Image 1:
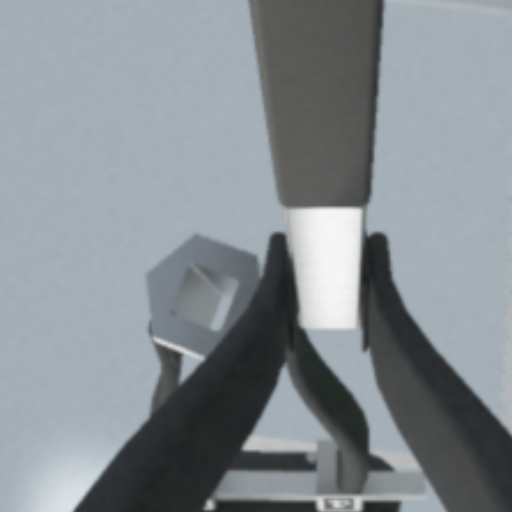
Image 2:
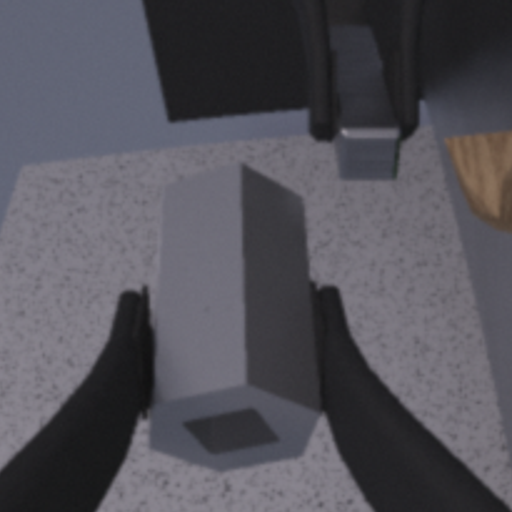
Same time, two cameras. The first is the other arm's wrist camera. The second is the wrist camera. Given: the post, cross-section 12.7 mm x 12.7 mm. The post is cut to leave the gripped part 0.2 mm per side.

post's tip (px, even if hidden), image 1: (329, 301)
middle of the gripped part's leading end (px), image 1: (204, 296)
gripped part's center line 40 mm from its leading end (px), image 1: (231, 319)
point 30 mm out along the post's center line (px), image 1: (331, 343)
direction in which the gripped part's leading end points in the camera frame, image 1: [-0.02, -0.18, -0.98]
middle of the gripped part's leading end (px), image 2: (228, 216)
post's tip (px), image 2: (370, 158)
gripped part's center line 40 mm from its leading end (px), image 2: (231, 389)
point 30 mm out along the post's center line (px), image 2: (389, 246)
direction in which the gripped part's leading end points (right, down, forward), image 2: [-0.03, -0.82, 0.57]
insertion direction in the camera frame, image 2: [-0.01, -0.68, 0.73]
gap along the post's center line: 12.4 mm
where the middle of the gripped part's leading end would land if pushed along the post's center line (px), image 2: (229, 182)
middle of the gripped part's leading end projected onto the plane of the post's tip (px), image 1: (195, 276)

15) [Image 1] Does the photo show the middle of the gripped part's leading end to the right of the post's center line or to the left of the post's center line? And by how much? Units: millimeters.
left, 27.1 mm

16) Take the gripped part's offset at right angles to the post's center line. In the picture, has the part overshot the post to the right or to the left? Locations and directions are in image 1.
It has overshot to the left.

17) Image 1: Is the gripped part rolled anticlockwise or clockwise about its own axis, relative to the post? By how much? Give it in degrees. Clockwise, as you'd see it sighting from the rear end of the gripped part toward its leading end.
anticlockwise, 20°

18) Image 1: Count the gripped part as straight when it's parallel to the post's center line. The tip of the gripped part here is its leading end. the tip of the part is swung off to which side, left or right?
left

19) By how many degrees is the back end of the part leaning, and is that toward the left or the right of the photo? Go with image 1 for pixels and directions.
4°, toward the right.

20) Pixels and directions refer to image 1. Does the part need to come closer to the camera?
Yes.

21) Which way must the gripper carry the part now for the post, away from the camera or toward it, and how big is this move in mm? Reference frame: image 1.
Toward the camera, 13.5 mm.

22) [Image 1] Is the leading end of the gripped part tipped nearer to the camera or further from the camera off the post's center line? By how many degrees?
nearer, 11°

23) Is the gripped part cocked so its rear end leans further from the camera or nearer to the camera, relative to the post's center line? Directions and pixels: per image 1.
further

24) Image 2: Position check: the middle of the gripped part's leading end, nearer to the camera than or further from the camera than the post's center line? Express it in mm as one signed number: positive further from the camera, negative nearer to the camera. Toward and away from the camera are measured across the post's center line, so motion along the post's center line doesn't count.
3.0

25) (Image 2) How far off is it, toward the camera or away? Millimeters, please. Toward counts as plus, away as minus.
-3.0 mm
